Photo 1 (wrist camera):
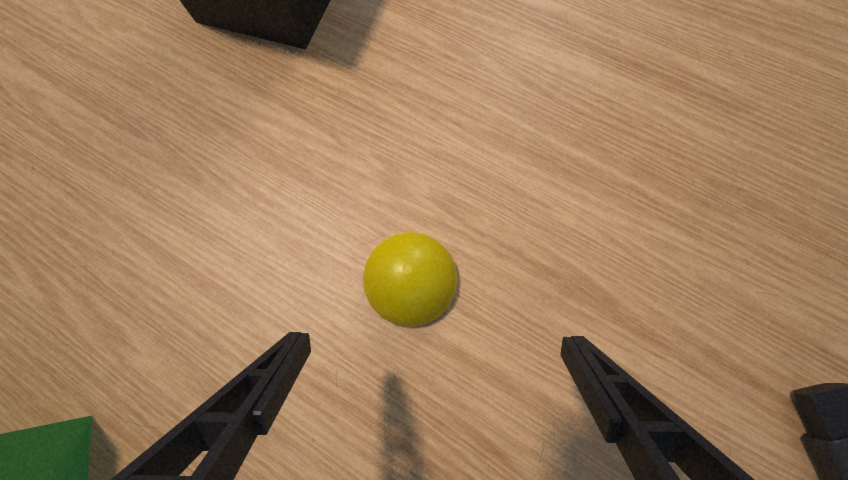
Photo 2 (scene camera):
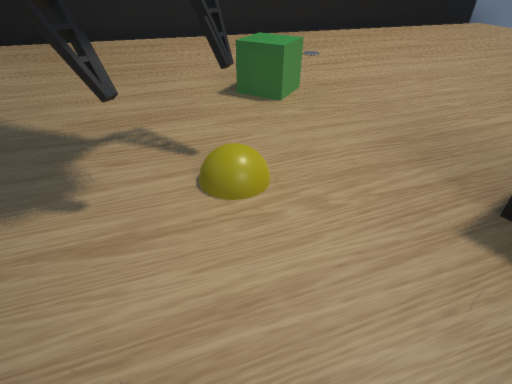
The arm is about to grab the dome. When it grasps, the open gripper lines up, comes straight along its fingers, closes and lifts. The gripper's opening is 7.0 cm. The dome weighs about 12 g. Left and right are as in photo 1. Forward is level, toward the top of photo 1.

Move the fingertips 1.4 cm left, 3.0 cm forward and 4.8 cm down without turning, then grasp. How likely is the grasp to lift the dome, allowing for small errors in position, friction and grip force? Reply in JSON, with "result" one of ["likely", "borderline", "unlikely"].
{"result": "likely"}

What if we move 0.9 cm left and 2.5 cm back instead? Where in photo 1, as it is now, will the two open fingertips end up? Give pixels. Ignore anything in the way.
[268, 440] and [536, 446]

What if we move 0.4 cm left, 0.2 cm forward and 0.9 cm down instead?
[308, 336] and [538, 340]
